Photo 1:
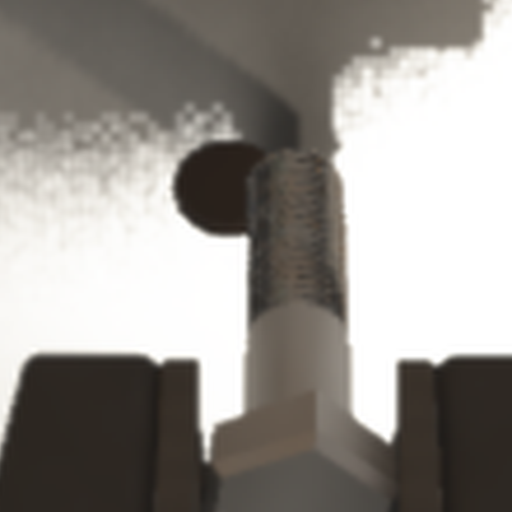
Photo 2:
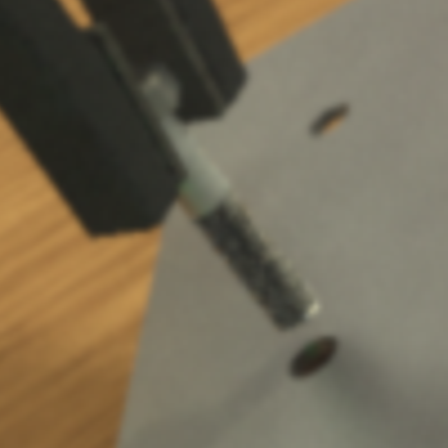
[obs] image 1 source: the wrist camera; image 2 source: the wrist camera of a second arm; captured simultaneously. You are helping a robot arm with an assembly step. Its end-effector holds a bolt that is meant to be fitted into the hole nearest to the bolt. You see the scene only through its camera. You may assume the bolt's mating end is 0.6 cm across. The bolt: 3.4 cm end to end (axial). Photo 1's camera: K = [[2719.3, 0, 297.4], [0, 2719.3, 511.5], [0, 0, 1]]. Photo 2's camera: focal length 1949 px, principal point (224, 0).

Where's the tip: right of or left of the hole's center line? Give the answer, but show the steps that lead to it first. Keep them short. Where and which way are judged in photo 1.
Tip at (297, 191), hole at (227, 190)
Gap along the axis ≈ 3.2 mm
Pushed straight in, it lands at (297, 165)
Its miss has a component of 69.0 px right
Scale that way ≈ 16.77 px/mm
Offset = 69.0 / 16.77 = 4.1 mm
So: right

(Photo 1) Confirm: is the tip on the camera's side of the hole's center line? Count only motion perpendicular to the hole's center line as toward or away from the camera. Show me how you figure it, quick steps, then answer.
Photo 1: tip at (297, 191), hole at (227, 190)
Photo 2: tip at (298, 314), hole at (312, 357)
Let g be the gap along the axis, d the offset away from photo 1's camera, and s the offset to the right in photo 1
s ≈ 4.1 mm
In photo 1 it looks -0.1 mm out along the axis: 0.47 g + 0.88 d - 0.02 s = -0.1
In photo 2 it looks 4.8 mm out along the axis: 0.89 g - 0.33 d + 0.32 s = 4.8
Solving: g = 3.3 mm, d = -1.8 mm
So: yes

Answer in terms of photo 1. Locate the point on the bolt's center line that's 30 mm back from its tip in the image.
(298, 478)

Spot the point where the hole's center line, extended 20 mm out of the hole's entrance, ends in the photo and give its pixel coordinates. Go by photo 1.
(219, 365)

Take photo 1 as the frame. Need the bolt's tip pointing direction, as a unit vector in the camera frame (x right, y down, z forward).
[0.00, -0.57, 0.82]

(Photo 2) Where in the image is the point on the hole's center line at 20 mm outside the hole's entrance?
(210, 228)

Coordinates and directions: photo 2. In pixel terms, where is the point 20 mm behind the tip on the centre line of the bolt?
(197, 186)

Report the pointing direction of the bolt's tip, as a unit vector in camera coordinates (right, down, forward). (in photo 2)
[0.57, 0.76, 0.30]

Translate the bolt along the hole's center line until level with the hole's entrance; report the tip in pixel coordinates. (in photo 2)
(313, 334)
